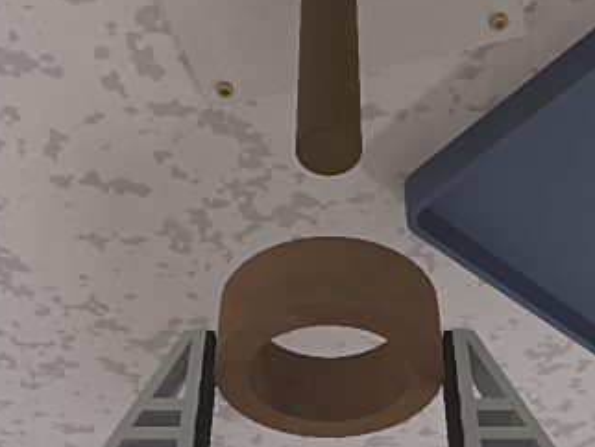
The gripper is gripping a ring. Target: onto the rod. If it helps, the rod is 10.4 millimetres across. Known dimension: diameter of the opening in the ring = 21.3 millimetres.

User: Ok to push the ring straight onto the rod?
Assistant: Yes. It's lined up and straight, so push it straight on.
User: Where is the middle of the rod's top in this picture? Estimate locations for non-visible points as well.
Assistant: x=328, y=154
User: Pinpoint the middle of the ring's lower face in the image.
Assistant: x=329, y=310
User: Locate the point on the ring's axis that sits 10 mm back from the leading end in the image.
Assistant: x=329, y=369
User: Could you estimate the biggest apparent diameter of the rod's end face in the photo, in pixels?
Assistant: 55 px
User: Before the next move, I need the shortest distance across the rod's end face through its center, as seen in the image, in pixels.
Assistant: 43 px
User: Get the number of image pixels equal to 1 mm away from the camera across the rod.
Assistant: 5.0
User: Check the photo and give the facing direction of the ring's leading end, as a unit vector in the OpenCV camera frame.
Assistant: [0.00, -0.78, 0.63]
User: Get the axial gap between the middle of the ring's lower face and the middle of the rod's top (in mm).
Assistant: 29.1 mm
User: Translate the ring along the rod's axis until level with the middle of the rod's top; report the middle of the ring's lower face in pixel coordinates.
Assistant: x=329, y=168
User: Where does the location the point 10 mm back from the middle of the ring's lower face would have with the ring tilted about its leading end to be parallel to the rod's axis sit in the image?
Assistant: x=329, y=369
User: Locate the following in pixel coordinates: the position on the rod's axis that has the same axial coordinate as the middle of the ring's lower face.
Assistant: x=328, y=297
